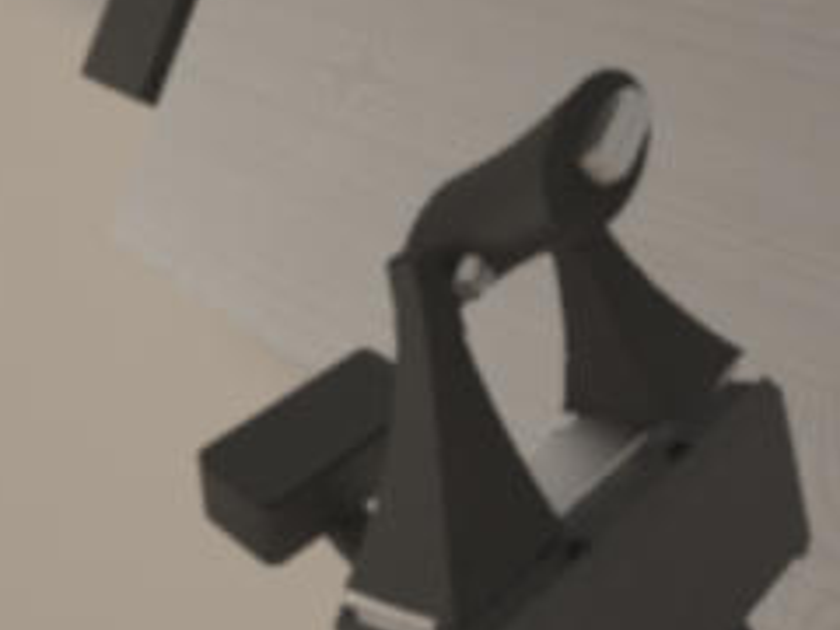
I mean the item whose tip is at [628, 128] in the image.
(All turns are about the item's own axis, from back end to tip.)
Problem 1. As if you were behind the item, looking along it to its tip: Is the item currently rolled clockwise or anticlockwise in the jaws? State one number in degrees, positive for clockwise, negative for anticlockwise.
+22

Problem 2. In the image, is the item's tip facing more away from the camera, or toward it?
Toward

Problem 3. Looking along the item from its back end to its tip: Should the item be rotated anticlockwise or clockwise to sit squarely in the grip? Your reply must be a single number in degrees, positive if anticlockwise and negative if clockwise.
+22

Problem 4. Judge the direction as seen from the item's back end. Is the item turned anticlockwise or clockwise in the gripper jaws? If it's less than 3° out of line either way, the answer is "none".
Clockwise
